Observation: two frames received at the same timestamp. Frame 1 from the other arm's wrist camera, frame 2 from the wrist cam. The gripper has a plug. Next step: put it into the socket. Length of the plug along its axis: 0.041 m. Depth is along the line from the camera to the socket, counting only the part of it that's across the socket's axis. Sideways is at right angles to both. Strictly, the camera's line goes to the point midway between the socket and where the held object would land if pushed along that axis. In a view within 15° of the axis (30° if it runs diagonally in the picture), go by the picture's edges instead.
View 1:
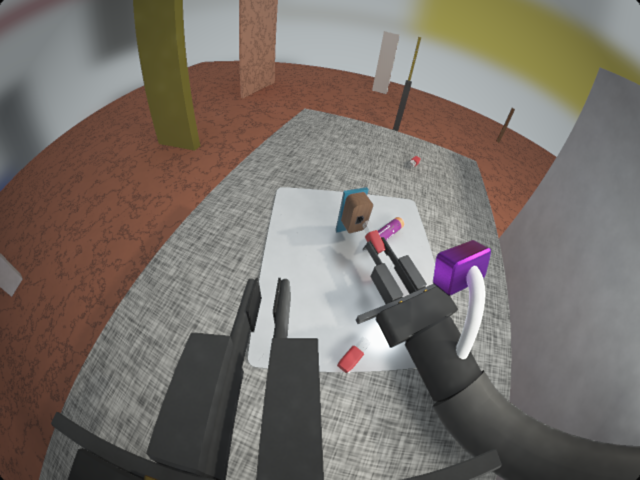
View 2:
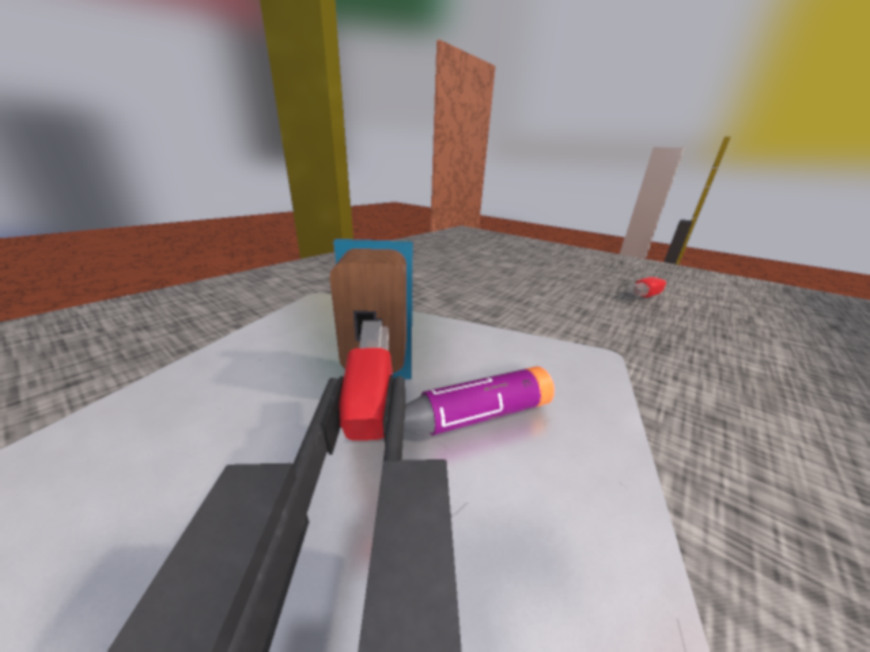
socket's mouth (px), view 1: (359, 220)
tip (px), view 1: (365, 222)
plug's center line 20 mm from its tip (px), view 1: (372, 236)
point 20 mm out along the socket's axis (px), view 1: (366, 231)
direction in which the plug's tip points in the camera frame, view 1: [-0.35, -0.89, 0.30]
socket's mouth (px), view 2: (365, 326)
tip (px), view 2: (373, 331)
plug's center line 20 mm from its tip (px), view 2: (369, 373)
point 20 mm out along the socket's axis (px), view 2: (356, 352)
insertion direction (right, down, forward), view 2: [-0.03, -0.47, 0.88]
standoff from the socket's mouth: 8.5 mm
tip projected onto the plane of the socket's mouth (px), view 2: (376, 321)
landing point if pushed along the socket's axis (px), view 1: (362, 218)
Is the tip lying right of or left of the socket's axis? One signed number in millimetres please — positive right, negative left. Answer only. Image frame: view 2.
3.6
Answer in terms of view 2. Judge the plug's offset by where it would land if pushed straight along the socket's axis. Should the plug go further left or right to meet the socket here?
left
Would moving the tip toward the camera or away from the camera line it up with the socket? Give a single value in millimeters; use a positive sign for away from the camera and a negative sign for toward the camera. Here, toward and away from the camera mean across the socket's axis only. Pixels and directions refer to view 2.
3.7
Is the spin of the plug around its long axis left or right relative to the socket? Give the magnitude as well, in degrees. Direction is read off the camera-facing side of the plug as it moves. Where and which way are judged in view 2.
left, 2°
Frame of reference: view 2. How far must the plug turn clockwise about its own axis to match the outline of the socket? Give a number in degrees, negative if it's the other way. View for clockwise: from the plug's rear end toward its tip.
2
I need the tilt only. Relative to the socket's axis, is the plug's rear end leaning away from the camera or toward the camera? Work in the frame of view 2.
away
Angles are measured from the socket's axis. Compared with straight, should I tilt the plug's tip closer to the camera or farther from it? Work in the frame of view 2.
Farther from the camera.
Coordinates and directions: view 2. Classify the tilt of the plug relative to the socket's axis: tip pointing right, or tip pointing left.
left
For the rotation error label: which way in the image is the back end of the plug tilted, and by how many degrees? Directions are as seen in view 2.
Right, 7°
